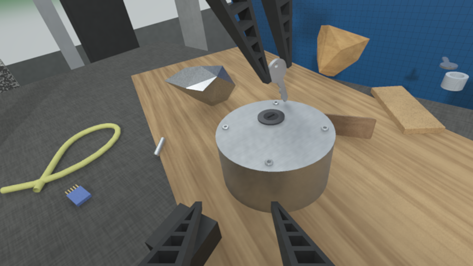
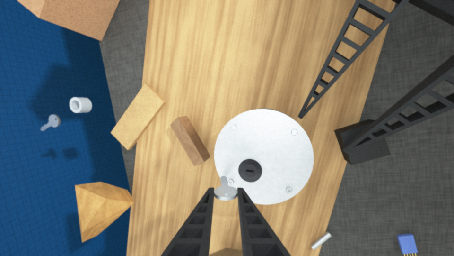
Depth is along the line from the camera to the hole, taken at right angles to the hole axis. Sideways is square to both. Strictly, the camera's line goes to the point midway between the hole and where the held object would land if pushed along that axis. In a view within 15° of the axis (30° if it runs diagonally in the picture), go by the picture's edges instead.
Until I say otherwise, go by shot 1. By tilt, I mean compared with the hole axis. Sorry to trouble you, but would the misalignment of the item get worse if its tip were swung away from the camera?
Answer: Yes
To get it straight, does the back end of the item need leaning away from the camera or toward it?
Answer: Away from the camera
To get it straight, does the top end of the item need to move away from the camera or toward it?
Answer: Away
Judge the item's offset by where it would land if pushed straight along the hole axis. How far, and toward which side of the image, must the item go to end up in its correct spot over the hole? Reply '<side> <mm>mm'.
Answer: left 13mm
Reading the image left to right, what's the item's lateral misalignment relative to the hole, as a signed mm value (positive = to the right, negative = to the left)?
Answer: +13 mm
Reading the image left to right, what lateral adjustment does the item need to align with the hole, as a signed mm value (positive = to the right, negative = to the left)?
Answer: -13 mm
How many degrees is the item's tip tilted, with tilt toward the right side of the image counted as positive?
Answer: 12.6°
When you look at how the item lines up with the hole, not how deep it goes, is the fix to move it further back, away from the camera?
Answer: No
